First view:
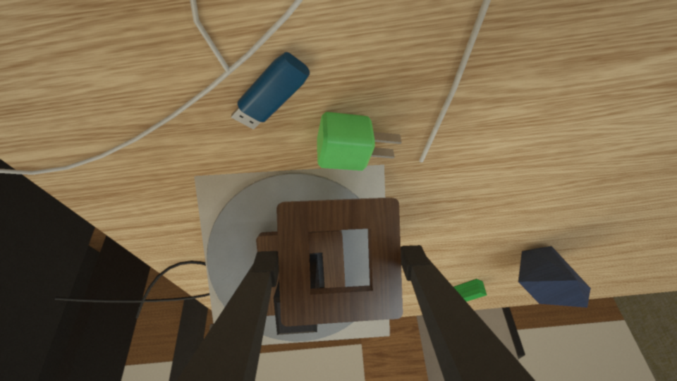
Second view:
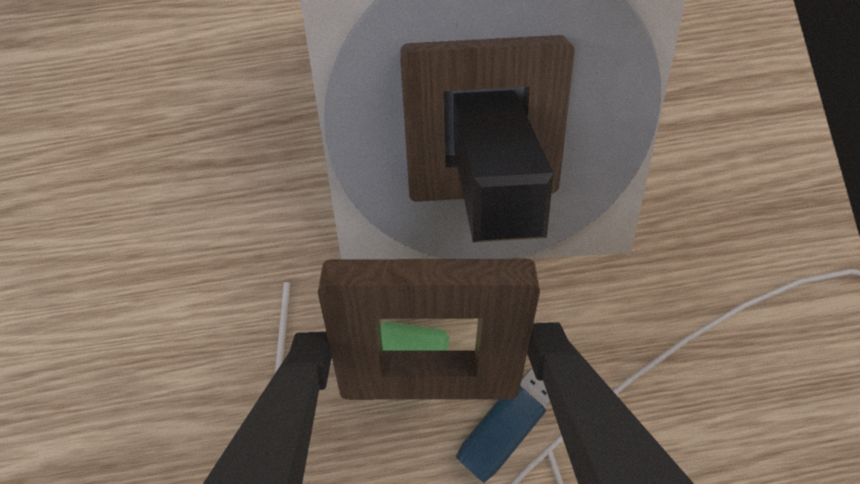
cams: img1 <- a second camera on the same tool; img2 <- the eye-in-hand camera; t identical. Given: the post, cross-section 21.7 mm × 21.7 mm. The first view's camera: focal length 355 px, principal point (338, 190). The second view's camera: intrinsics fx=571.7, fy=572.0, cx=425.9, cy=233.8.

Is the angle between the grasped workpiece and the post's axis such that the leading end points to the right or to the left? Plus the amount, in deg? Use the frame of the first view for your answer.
2.1 degrees left

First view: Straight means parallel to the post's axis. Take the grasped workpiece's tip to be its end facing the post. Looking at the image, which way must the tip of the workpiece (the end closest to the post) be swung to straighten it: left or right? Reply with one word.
right

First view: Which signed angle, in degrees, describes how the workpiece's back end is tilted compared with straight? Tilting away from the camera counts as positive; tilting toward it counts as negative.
-9.6°

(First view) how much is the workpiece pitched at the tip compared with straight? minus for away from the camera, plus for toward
-9.6°

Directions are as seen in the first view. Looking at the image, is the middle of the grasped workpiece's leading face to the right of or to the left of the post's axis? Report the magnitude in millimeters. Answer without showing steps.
20.4 mm right

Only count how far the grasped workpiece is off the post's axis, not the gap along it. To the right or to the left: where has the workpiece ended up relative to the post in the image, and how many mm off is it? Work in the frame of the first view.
To the right, 20.4 mm

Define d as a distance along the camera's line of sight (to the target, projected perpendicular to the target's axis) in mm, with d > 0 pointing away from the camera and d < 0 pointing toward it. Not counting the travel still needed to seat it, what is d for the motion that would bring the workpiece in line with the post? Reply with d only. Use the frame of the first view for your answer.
36.9

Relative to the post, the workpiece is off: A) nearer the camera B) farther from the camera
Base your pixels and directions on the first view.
A

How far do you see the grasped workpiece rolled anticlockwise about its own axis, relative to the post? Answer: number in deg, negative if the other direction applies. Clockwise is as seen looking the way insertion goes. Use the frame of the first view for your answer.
-1.6

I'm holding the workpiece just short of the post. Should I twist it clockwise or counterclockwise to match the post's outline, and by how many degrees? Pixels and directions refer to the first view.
Counterclockwise, 1.6 degrees.

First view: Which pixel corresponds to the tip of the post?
(295, 317)

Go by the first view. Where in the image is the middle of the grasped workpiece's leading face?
(339, 257)

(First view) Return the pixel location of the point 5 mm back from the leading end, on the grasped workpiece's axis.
(339, 259)

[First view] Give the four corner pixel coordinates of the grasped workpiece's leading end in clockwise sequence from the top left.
(278, 201), (394, 197), (398, 311), (282, 319)

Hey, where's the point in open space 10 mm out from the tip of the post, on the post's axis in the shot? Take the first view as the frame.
(293, 327)

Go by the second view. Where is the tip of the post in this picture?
(512, 212)

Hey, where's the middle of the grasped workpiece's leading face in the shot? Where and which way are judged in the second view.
(428, 322)

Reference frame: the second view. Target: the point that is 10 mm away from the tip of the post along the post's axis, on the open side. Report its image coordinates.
(519, 233)

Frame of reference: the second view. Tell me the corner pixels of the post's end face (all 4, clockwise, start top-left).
(481, 187), (547, 183), (542, 236), (480, 240)

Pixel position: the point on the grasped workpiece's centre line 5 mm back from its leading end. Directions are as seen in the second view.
(428, 336)

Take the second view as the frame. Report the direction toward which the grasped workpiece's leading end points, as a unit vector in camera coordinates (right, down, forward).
[0.00, -0.70, 0.71]

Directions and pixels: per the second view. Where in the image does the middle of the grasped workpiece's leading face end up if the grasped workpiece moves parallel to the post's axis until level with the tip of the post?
(427, 308)

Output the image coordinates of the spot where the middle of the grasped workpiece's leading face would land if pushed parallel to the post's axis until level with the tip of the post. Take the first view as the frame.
(338, 253)

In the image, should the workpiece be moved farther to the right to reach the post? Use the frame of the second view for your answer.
Yes

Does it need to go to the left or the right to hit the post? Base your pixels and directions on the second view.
right
